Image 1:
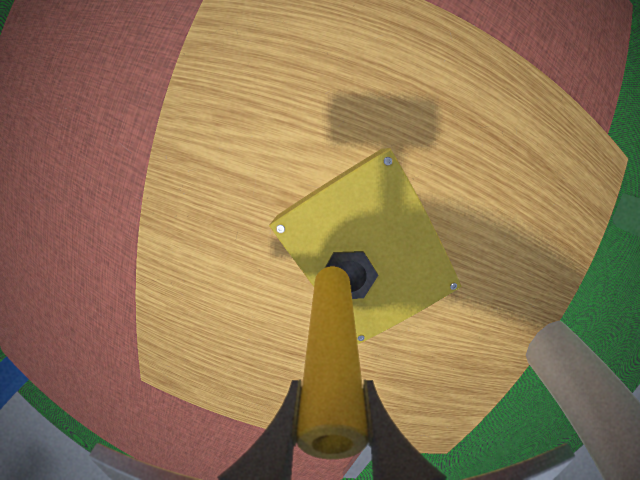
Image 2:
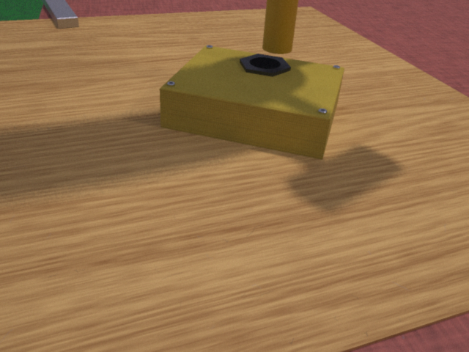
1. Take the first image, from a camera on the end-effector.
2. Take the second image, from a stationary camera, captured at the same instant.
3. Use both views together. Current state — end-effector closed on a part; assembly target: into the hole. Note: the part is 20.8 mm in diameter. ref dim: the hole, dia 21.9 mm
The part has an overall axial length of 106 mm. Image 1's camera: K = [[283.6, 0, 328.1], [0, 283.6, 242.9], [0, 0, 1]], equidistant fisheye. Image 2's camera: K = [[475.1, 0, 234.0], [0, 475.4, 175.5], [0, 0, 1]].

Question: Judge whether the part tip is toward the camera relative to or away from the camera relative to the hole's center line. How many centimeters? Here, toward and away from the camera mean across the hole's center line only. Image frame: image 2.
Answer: away, 0.75 cm
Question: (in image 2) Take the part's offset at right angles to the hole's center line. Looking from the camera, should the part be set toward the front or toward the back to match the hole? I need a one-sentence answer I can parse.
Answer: It should be set toward the front.
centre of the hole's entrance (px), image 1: (349, 276)
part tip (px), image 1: (332, 282)
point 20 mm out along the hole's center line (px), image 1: (351, 292)
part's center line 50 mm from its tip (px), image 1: (332, 333)
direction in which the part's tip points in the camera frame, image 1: [0.01, -0.32, 0.95]
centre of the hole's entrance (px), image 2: (265, 62)
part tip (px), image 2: (277, 48)
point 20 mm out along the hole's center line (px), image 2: (267, 34)
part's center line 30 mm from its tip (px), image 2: (282, 4)
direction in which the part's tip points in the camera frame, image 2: [-0.06, 0.82, 0.56]
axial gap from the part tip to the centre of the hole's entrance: 0.81 cm
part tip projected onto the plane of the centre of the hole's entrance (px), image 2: (275, 60)
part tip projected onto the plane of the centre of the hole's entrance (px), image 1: (332, 276)
